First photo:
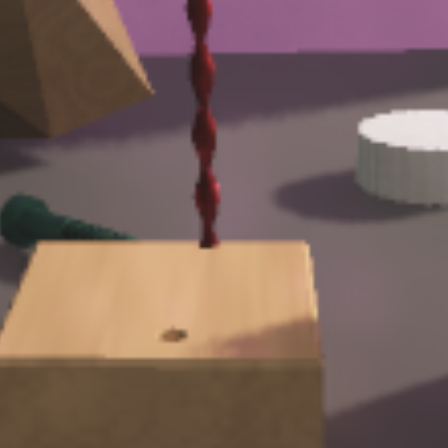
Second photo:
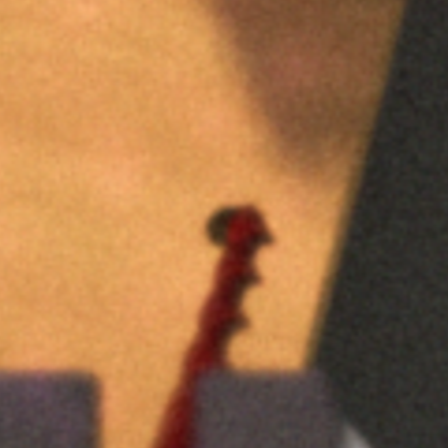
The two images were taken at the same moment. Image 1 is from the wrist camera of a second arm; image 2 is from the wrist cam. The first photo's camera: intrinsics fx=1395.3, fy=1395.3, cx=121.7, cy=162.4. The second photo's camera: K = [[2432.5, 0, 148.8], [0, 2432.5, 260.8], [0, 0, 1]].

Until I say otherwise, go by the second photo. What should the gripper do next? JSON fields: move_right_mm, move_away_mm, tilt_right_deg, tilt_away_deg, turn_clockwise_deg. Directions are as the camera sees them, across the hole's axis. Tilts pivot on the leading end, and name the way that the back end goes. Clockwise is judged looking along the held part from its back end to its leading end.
{"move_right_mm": -1.5, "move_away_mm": 4.5, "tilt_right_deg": 5, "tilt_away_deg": -1, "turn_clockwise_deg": 0}
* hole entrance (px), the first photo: [172, 335]
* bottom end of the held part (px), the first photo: [208, 246]
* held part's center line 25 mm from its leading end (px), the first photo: [200, 44]
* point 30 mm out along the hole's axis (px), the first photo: [167, 104]
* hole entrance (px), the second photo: [232, 232]
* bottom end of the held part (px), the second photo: [255, 223]
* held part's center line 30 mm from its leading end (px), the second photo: [198, 400]
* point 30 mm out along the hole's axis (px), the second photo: [224, 390]
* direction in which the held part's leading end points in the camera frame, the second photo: [0.14, -0.33, 0.93]
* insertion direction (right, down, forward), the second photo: [0.05, -0.32, 0.95]
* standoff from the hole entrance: 12.1 mm
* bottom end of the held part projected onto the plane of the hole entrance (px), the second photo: [257, 171]
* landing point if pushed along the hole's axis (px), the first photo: [210, 337]
